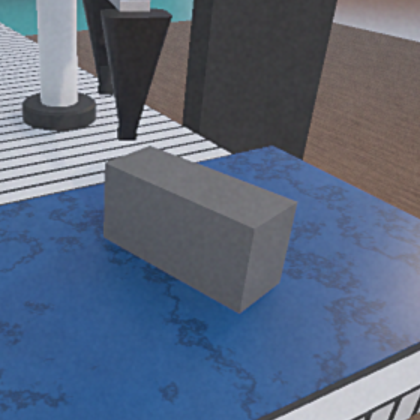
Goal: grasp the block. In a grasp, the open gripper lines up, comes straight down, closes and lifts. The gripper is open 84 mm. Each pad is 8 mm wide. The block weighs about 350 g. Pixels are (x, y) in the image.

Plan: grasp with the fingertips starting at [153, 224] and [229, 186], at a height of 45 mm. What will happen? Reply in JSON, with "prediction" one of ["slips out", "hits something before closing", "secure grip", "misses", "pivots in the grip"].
{"prediction": "secure grip"}
